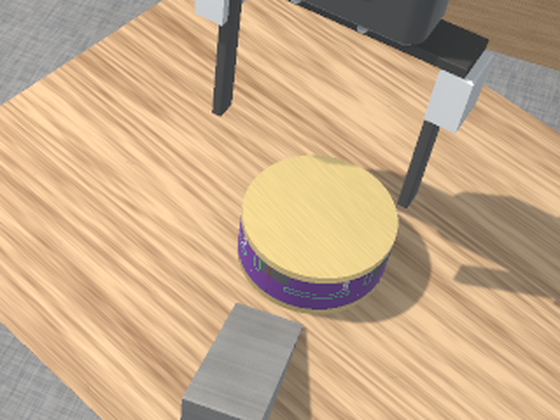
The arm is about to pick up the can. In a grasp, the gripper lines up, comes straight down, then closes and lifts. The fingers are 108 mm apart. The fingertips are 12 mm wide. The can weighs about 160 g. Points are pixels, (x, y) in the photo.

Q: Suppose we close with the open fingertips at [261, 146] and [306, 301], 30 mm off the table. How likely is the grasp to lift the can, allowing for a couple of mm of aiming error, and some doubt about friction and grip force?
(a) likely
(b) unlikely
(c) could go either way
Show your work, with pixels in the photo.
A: Way in: clear.
The fingers overlap it by 5 mm from their tips.
Width at the pads: 78 mm
Once gripped, the pads press on it about 20° from head-on.
Weight: about 160 g
Center of mass: [315, 233], 19 mm horizontally from the middle of where it's gripped
The pads can hold that.
Answer: a
